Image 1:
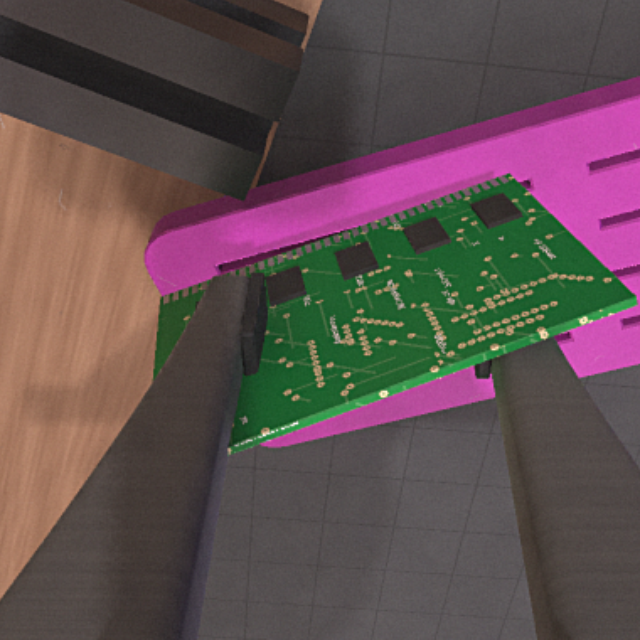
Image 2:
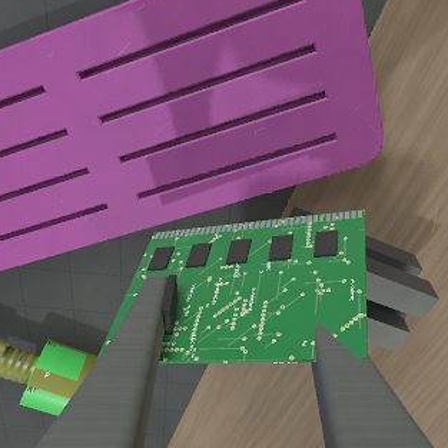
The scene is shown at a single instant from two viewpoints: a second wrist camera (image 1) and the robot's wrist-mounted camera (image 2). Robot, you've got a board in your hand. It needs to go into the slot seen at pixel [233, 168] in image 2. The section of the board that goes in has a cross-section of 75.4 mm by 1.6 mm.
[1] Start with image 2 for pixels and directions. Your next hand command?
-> Swing the board's tail end 11° to the right and 10° nearer to the camera, pivoting on its leading end. Turn it 2° anticlockwise, as seen from its tail end. Move the board 6.2 mm to the left and 11.7 mm nearer to the camera. Then slide it straight in.

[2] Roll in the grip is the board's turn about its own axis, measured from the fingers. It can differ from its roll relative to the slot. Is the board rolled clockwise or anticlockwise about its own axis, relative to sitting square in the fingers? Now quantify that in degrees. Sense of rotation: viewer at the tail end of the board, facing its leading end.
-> 17° anticlockwise

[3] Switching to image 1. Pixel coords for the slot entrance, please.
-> (369,229)

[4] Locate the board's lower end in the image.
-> (337,237)

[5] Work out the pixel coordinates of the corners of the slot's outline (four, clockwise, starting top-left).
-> (220,265), (525,181), (527,190), (224,273)

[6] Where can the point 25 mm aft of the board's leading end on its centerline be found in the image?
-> (358,292)

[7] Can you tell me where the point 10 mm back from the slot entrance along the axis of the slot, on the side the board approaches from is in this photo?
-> (369,253)

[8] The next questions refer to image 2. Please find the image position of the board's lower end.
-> (252,223)

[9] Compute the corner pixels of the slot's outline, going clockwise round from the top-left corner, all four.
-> (139,193), (331,134), (333,140), (141,199)

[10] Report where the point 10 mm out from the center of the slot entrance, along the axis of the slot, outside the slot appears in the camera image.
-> (233,180)

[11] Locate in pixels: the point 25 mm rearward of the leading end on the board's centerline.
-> (239,276)

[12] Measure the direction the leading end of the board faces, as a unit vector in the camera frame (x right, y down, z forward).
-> [0.18, -0.68, 0.71]

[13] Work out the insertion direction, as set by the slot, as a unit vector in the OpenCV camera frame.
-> [0.00, -0.54, 0.84]

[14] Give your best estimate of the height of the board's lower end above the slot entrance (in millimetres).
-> 20.3

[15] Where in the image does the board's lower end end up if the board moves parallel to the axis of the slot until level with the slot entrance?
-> (250,196)

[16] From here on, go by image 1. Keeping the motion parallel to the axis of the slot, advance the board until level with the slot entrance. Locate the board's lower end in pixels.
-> (340,186)
